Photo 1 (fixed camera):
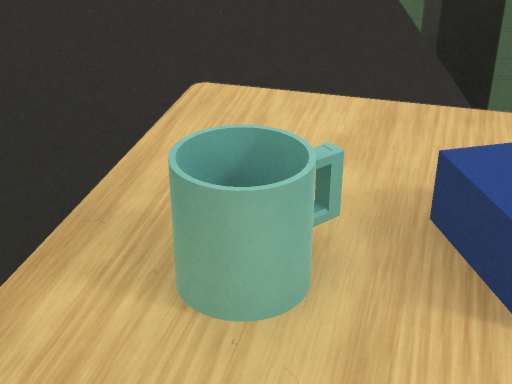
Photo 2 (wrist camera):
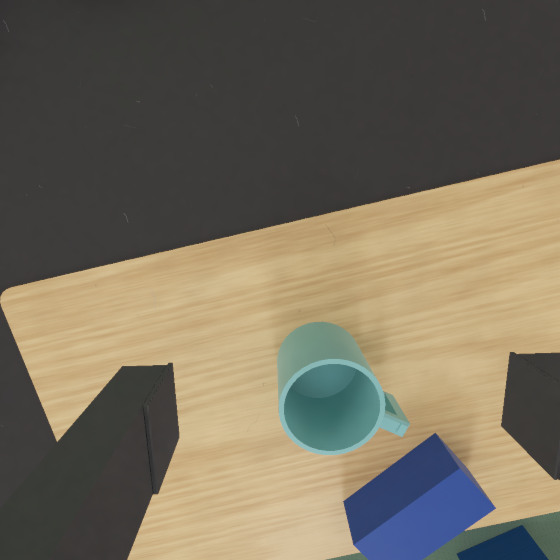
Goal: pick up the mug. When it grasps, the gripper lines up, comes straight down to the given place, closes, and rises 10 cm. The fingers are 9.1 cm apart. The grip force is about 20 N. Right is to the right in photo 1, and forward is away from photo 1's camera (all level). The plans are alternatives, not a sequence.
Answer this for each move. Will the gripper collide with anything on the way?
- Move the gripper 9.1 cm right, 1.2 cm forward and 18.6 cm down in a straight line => Yes.
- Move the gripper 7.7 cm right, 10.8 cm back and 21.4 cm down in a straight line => Yes.
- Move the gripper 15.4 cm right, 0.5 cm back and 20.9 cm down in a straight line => Yes.
